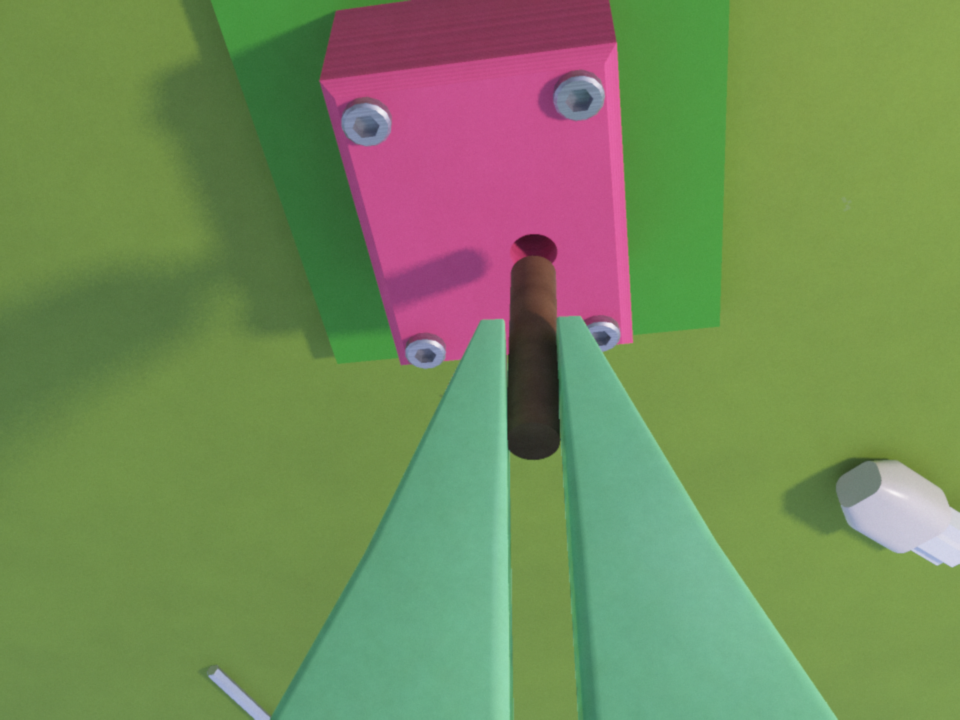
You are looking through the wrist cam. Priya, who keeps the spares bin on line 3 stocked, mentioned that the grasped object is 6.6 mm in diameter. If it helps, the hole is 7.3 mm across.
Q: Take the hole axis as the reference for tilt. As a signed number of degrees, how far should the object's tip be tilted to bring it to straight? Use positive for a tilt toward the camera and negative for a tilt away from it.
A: +3°

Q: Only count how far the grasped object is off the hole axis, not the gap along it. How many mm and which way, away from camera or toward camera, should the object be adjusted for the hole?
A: 2.5 mm away from the camera.

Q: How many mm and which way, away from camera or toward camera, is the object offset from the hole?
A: 2.5 mm toward the camera.

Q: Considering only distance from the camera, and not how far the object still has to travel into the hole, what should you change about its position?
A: Move it farther from the camera

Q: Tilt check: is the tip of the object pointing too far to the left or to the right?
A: right

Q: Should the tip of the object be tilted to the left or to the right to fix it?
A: The tip should be tilted to the left.
